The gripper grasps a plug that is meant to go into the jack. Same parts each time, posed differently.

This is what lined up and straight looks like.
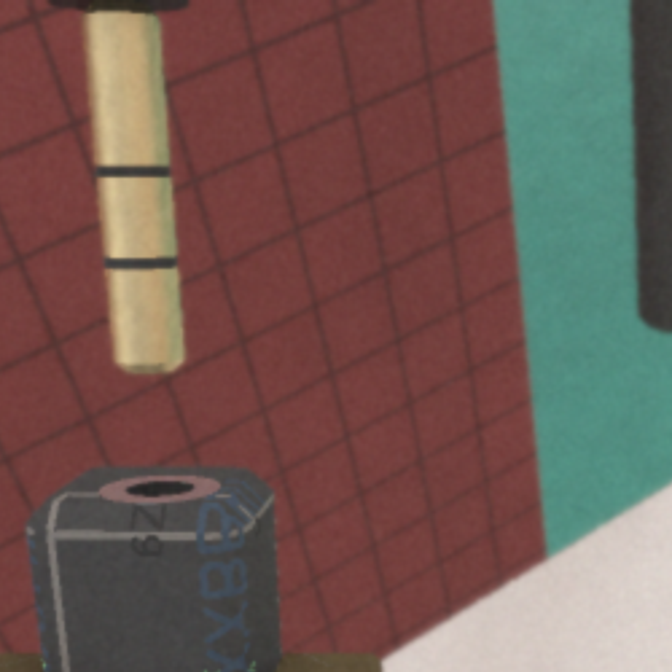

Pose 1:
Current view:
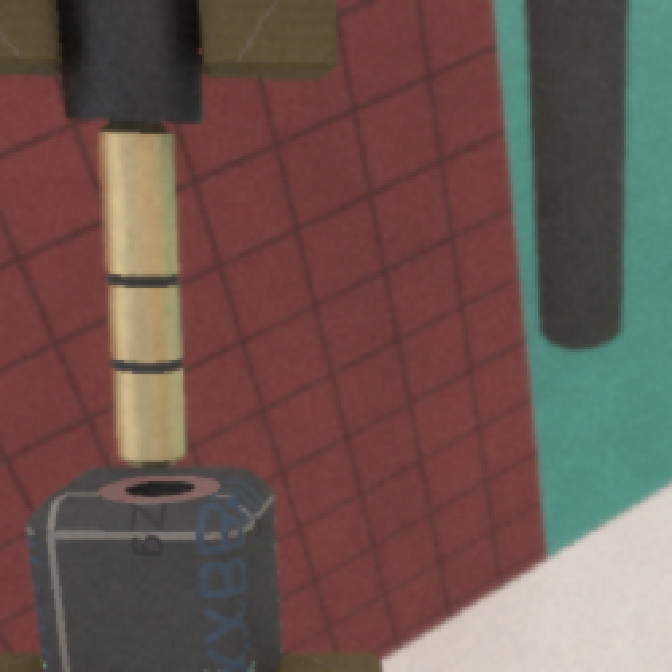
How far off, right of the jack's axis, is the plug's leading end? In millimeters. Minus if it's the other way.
-0.5
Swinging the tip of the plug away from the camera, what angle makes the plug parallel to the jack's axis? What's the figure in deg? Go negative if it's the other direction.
-2
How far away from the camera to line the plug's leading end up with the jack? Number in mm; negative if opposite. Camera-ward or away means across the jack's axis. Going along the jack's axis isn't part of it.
-1.6
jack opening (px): (160, 489)

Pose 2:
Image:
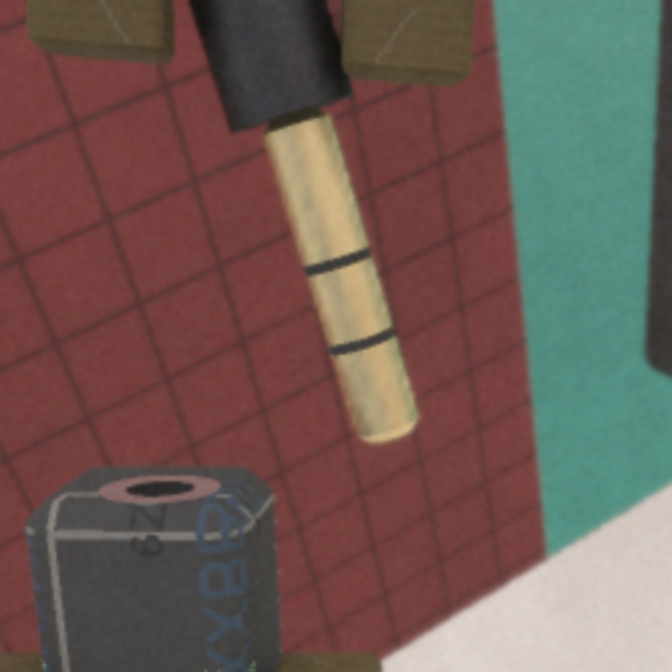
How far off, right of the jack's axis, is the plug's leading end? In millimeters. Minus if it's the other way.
22.2
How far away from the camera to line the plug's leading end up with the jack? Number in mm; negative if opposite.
-2.7
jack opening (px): (160, 489)
